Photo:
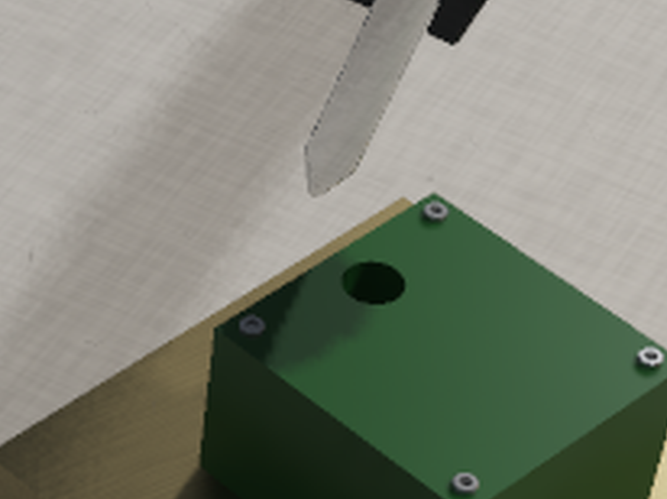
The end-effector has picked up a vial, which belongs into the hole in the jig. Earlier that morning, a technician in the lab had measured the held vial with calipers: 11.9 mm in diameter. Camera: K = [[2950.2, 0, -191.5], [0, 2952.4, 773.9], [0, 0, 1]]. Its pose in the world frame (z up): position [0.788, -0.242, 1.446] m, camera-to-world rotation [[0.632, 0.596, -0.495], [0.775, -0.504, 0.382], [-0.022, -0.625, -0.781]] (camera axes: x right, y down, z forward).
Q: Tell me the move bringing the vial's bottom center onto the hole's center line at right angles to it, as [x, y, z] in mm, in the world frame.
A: [28.2, -10.8, 0.0]

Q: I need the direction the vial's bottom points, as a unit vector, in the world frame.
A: [-0.20, -0.12, -0.97]

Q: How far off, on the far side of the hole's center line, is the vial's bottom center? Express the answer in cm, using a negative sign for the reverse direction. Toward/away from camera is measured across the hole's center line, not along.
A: 2.60

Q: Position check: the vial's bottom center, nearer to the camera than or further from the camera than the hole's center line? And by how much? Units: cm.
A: 2.60 cm further

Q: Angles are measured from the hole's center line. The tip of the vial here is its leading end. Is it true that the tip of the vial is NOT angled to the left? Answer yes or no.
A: no

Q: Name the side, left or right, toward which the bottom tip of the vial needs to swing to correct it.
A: right

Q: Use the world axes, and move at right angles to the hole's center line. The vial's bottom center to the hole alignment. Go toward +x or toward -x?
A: +x

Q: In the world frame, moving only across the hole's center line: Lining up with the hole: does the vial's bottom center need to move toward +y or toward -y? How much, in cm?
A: 1.08 cm -y

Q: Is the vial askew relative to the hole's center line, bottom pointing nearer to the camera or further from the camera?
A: Further

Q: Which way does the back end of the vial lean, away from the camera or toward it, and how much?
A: Toward the camera, 2 degrees.

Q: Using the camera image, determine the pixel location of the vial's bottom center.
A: (314, 192)

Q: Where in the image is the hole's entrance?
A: (373, 282)

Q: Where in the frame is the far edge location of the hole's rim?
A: (376, 261)

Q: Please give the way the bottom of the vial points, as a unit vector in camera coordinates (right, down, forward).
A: [-0.20, 0.55, 0.81]

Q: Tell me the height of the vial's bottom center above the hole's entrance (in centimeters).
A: 0.05

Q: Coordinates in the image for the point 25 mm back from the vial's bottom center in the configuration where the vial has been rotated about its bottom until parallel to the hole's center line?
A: (327, 100)

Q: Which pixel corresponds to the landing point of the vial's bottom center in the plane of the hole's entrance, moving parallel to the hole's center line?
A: (313, 194)
